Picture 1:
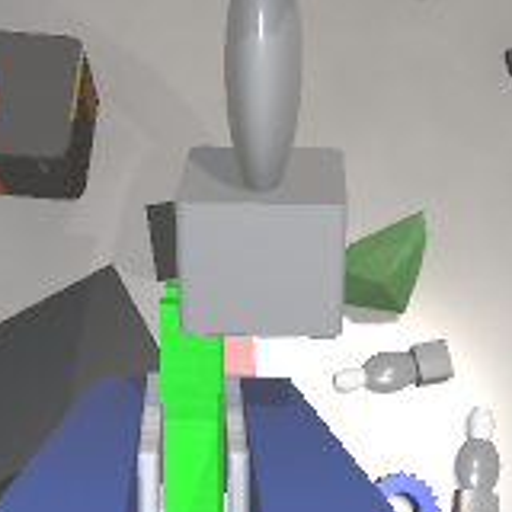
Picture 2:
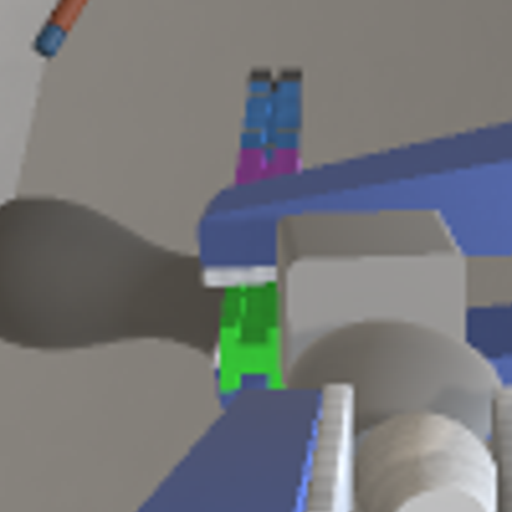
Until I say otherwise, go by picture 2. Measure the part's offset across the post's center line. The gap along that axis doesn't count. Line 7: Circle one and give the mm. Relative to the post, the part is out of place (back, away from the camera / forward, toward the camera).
Forward, toward the camera, 8.2 mm
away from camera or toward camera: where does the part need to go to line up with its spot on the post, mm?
away from camera, 8.2 mm
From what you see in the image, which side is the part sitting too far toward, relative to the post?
The right
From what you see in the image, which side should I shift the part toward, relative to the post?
The left
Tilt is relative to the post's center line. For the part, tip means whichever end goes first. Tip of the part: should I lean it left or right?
Right.
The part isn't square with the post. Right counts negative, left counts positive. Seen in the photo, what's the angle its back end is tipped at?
-4.8°
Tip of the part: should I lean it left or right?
Right.
